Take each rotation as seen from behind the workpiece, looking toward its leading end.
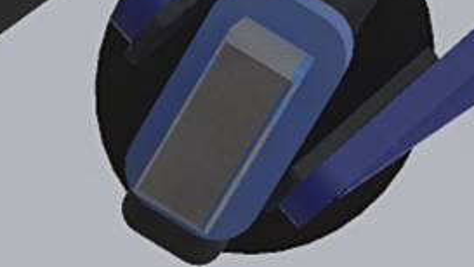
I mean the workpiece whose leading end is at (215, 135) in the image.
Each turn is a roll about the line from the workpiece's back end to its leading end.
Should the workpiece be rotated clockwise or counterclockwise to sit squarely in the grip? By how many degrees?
Counterclockwise, 16°
